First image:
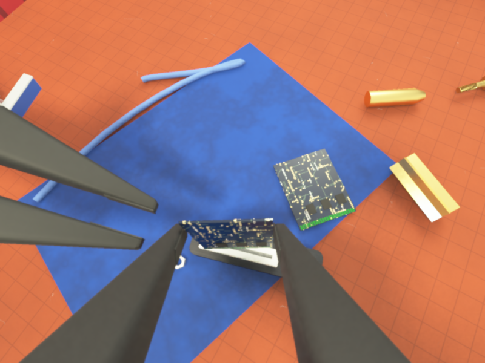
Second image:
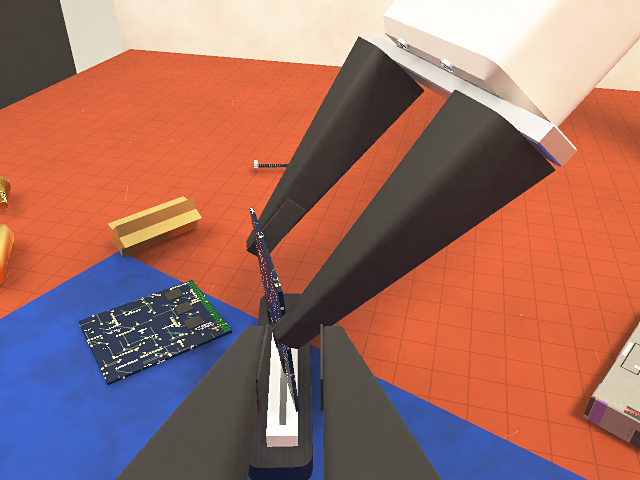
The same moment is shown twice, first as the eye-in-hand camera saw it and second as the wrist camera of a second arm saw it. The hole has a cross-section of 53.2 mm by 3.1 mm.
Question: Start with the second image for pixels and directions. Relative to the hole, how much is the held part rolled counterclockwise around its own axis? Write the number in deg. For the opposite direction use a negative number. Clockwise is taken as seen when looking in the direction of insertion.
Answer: 14

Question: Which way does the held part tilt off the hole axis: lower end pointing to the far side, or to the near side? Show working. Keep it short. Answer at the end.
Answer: Lower end at (283,363)
50 mm back along its center line: (269,275)
If it were straight, that would be at (279,269)
The difference has a component of 5.0 px to the near side
At about 1.58 px/mm, that's 5.0 / 1.58 = 3.2 mm
Its rear end leans asin(3.2 / 50) = 4° that way, so its lower end points to the far side
So: Far side

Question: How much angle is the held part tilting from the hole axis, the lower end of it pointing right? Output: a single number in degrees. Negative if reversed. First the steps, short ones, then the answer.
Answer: Lower end at (283,363)
50 mm back along its center line: (269,275)
If it were straight, that would be at (279,269)
The difference has a component of 10.5 px left
At about 2.65 px/mm, that's 10.5 / 2.65 = 4.0 mm
Its rear end leans asin(4.0 / 50) = 5° that way, so its lower end points right
So: 5
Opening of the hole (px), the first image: (238,248)
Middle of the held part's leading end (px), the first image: (238,247)
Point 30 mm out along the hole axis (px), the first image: (236,243)
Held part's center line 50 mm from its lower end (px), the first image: (228,228)
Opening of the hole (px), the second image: (283,374)
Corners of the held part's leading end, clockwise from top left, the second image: (269,323), (272,322), (299,409), (295,410)
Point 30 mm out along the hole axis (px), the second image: (281,323)
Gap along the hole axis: 7.3 mm
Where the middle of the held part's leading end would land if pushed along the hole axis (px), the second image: (283,374)
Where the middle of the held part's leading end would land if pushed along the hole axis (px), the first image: (238,248)
